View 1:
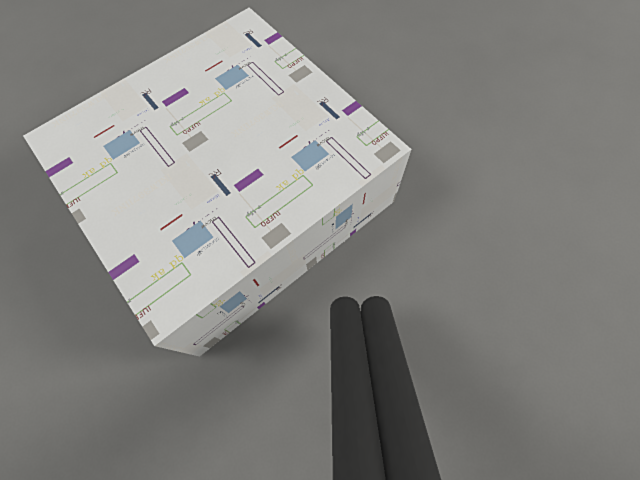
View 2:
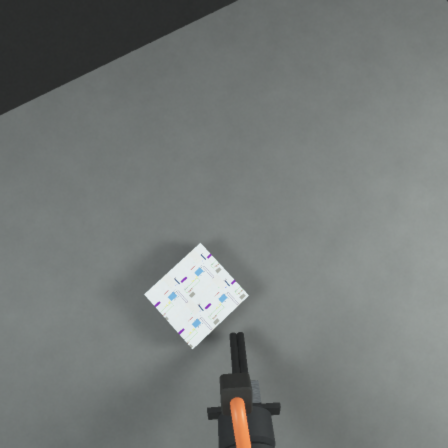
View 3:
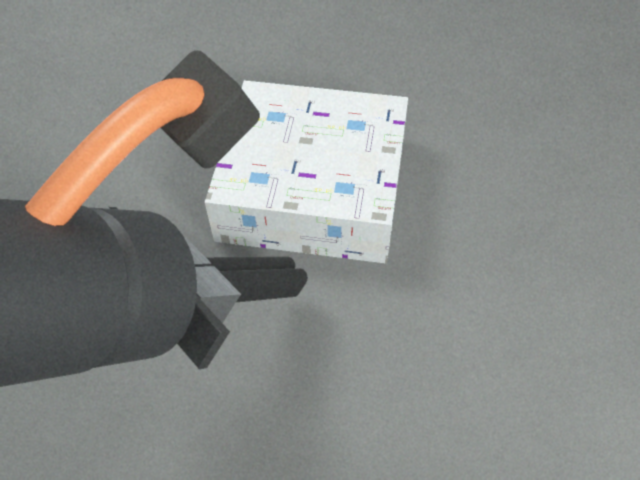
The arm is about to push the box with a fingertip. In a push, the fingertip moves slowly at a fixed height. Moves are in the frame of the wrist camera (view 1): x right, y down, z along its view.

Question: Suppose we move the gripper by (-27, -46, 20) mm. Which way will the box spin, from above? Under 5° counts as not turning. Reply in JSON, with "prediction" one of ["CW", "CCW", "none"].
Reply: {"prediction": "CCW"}

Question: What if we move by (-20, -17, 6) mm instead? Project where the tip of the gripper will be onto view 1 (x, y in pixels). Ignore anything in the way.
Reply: (302, 266)

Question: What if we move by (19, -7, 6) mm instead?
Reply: (411, 294)

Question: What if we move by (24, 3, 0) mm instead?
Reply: (427, 324)
